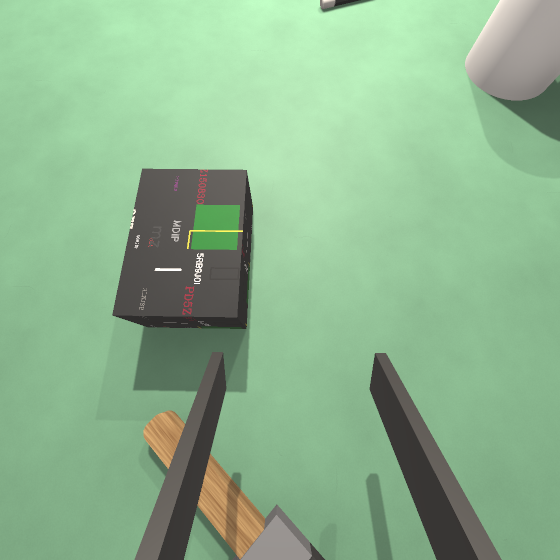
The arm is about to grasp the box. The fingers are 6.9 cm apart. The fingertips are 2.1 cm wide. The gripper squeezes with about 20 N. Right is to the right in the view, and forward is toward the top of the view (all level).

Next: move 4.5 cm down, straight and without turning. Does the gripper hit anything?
No
